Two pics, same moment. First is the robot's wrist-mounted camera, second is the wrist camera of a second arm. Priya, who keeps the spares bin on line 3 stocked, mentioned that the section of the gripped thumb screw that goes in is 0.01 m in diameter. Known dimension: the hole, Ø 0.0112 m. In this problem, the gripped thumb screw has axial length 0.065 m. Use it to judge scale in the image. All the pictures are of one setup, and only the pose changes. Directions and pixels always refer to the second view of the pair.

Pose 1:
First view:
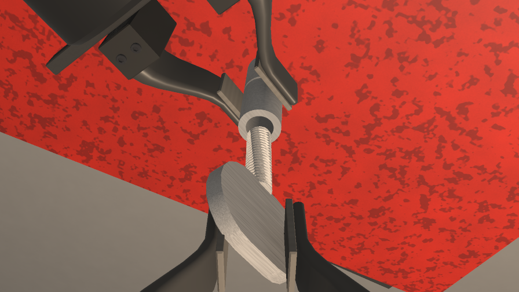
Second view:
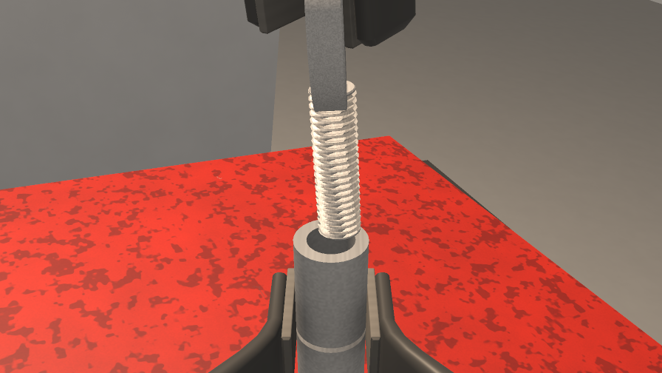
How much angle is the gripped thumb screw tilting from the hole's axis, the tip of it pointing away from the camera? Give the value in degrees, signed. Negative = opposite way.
-0.7
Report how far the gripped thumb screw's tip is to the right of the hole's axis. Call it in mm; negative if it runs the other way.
2.0
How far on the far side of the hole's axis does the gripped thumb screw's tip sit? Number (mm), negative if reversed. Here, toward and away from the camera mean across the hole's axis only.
2.5

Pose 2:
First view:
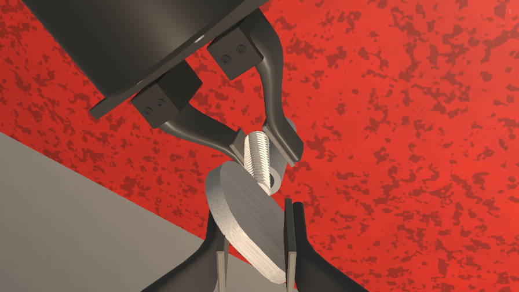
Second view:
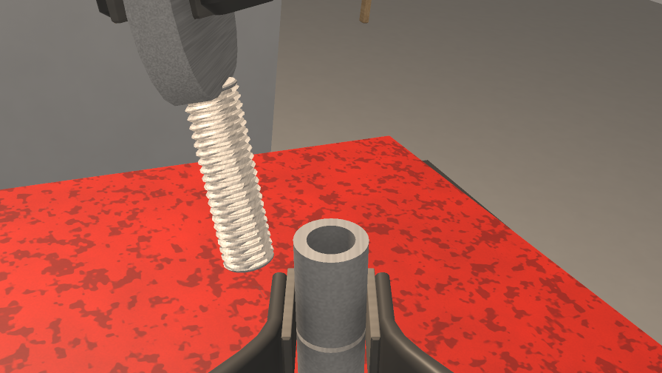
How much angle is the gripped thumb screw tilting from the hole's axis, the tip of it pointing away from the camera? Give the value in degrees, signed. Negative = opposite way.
-8.8
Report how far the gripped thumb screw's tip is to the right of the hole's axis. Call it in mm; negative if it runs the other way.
-17.0
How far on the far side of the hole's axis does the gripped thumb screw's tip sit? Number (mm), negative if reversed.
-19.9
